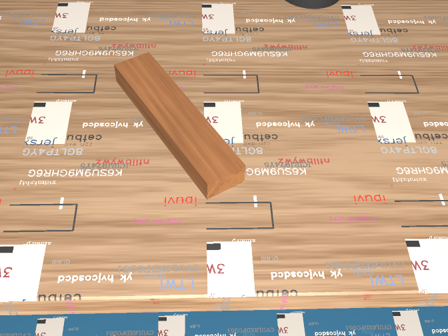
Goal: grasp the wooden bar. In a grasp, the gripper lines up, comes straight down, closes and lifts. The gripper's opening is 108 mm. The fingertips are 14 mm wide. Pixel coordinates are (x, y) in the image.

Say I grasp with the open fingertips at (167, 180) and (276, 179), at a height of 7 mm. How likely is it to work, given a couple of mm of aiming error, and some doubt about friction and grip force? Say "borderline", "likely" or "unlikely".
borderline
